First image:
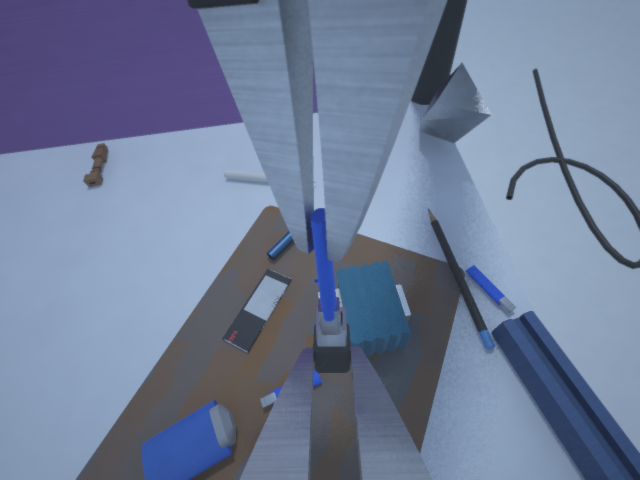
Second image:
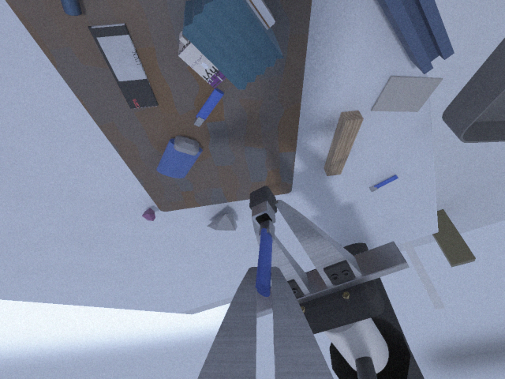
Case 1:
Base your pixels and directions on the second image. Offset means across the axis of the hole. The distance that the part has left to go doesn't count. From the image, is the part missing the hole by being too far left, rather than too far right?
No

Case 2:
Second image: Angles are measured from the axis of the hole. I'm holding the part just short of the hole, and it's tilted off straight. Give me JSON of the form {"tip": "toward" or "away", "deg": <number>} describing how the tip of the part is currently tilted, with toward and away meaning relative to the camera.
{"tip": "away", "deg": 2}

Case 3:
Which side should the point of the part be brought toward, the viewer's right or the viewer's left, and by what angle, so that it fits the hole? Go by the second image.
The viewer's left, 5°

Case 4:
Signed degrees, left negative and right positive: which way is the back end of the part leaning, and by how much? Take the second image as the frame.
-5°

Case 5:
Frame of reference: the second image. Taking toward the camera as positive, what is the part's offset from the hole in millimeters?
-4.1 mm

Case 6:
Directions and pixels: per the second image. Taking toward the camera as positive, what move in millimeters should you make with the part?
4.1 mm

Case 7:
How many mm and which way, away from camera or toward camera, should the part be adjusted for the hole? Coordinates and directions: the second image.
4.1 mm toward the camera.

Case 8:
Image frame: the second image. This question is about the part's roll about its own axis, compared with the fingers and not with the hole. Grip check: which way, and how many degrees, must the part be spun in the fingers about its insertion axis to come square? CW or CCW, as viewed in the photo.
CW 28°

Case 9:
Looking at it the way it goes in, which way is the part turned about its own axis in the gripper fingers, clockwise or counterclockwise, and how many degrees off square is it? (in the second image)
28° counterclockwise
